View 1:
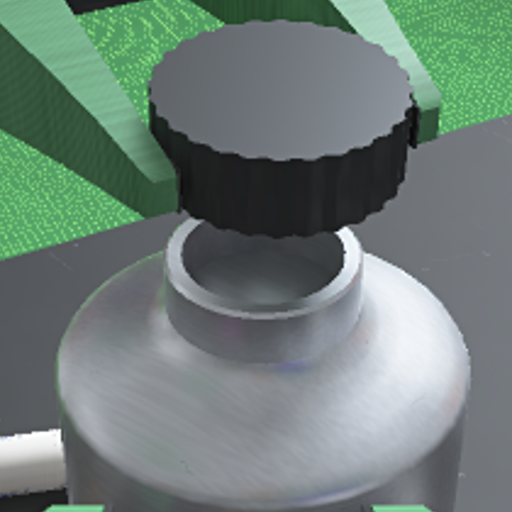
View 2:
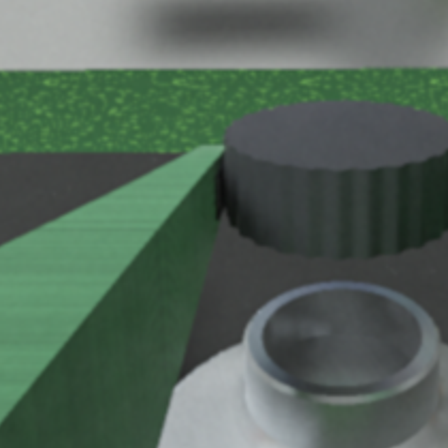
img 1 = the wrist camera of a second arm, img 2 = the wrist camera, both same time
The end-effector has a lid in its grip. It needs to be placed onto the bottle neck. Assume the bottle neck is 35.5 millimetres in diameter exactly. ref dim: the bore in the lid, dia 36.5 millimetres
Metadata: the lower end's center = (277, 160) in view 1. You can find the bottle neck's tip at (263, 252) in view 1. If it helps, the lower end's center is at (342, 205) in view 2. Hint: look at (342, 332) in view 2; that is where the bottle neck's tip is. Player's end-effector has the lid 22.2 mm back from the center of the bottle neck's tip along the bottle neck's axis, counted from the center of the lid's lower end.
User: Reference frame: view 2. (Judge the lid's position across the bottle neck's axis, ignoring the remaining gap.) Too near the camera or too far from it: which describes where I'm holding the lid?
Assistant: Too far from it.
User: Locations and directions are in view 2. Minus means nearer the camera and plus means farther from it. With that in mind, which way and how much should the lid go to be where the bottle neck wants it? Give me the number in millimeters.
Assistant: -5.1 mm
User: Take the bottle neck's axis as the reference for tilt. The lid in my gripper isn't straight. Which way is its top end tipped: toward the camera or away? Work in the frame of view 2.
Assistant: Away from the camera.
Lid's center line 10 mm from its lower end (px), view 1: (279, 108)
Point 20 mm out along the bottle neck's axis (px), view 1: (263, 156)
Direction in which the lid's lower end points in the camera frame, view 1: [-0.01, 0.76, 0.65]
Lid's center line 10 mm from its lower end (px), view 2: (342, 152)
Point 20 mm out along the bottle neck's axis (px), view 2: (342, 229)
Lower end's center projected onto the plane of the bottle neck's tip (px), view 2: (342, 315)
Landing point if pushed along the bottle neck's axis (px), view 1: (276, 268)
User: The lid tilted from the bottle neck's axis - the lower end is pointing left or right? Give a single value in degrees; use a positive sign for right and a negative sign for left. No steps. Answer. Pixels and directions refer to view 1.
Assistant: -1
